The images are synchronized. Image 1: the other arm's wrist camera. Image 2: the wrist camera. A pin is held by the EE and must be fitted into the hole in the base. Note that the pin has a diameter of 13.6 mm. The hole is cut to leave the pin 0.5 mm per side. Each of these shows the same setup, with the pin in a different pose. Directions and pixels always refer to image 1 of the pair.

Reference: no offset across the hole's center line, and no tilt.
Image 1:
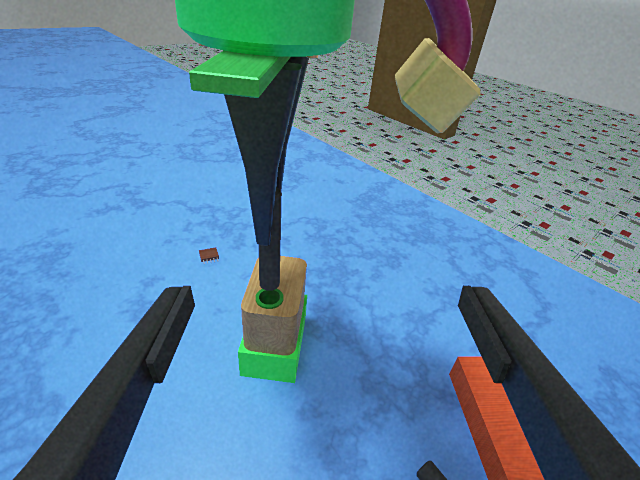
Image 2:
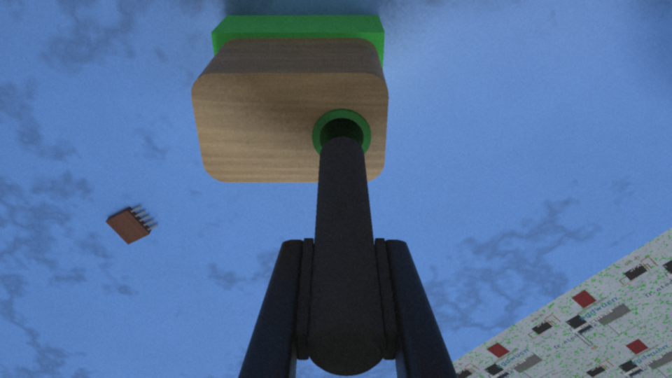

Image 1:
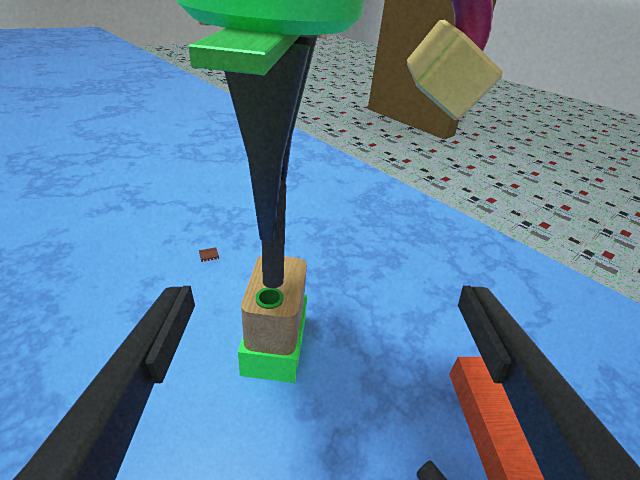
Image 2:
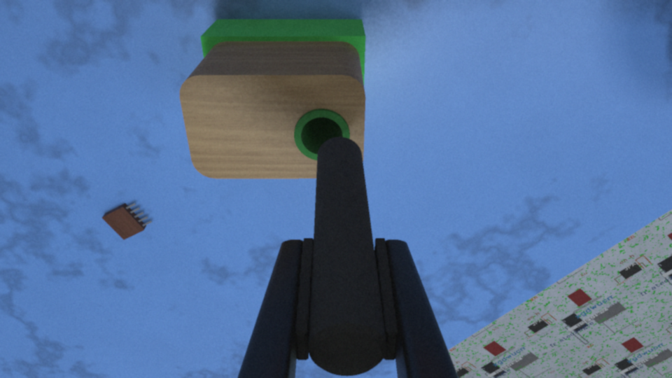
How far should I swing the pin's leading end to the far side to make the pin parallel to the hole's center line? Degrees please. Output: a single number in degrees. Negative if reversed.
-1
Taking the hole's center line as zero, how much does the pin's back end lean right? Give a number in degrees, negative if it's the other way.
0
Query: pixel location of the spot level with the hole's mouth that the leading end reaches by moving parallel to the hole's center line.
[272, 303]

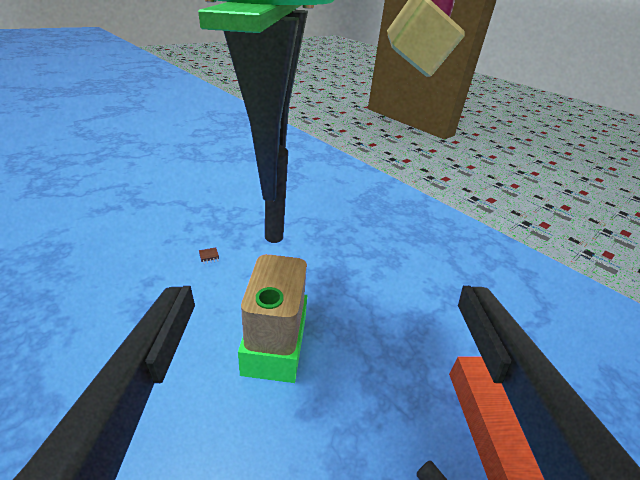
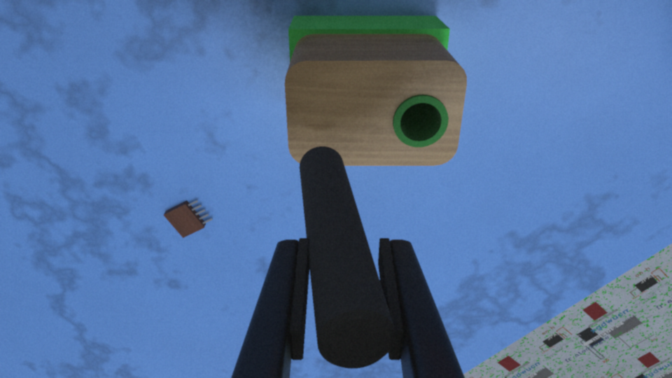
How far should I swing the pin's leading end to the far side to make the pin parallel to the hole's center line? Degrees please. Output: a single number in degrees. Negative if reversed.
-7
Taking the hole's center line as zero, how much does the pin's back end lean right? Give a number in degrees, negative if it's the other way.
+1
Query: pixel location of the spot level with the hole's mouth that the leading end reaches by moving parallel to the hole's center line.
[273, 264]

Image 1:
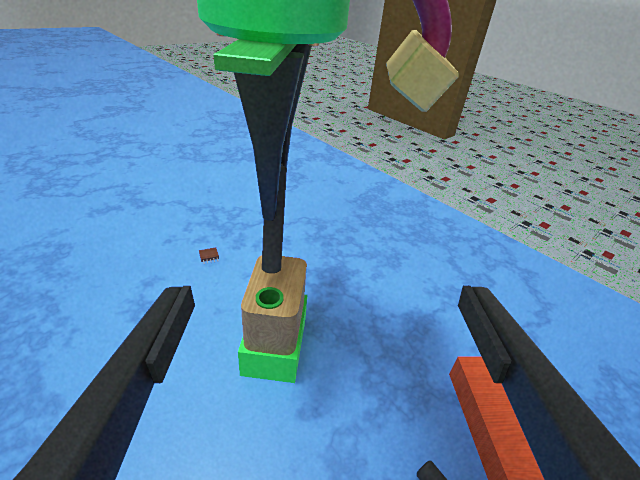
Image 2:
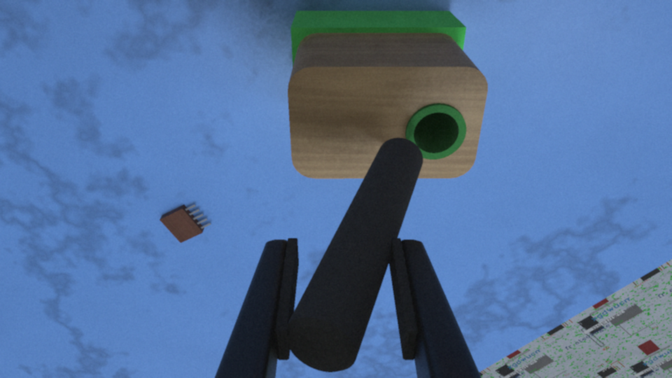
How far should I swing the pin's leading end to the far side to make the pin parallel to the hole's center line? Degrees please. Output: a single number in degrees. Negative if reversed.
+18
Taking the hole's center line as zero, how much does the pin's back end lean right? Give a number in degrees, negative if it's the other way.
+2
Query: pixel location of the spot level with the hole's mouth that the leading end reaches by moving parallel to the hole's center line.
[271, 283]

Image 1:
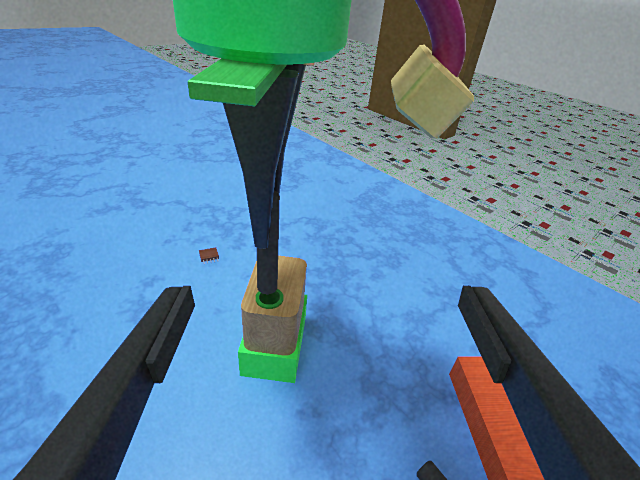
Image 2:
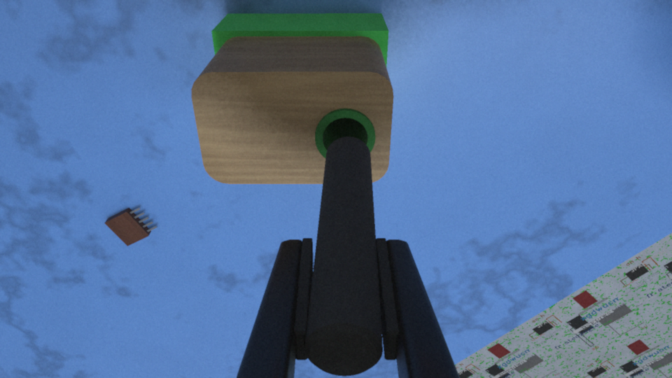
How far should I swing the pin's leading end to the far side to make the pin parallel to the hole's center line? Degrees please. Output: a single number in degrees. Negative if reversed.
+2
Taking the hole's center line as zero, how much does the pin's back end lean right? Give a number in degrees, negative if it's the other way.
0
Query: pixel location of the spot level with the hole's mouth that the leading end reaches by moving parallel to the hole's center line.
[267, 297]

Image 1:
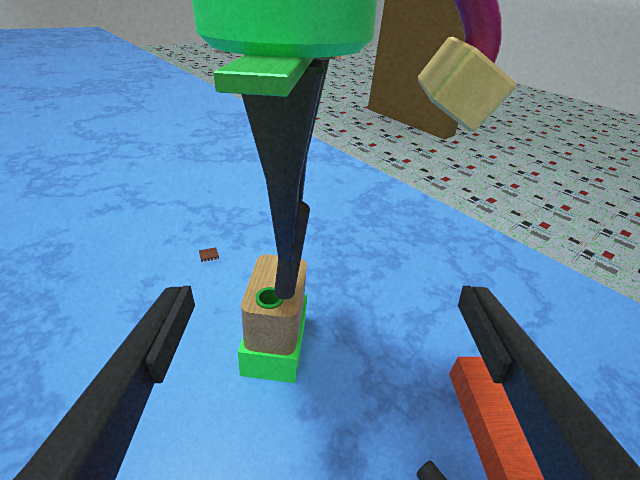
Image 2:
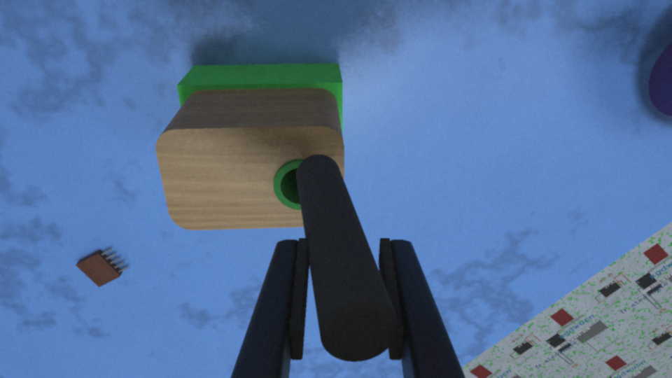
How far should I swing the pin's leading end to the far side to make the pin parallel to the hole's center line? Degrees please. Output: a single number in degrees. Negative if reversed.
-6
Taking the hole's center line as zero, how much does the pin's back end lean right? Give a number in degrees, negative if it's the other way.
+4
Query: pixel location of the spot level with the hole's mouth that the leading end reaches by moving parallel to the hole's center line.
[283, 304]
